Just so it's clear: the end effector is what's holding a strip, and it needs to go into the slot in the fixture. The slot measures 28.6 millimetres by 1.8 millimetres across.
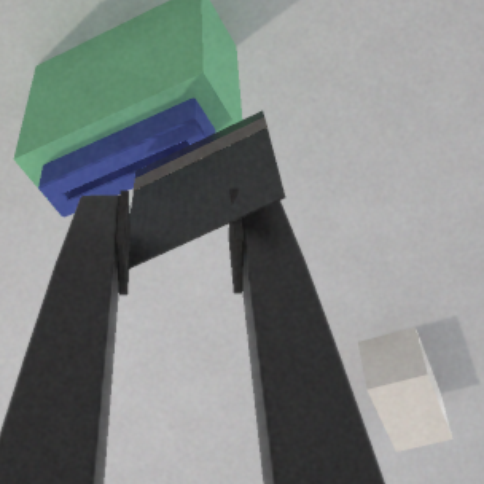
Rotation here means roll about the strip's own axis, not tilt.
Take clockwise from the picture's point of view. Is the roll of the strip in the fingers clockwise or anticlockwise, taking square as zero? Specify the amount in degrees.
anticlockwise, 26°

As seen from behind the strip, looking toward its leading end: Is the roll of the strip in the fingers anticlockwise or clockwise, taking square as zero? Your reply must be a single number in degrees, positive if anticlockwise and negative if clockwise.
26
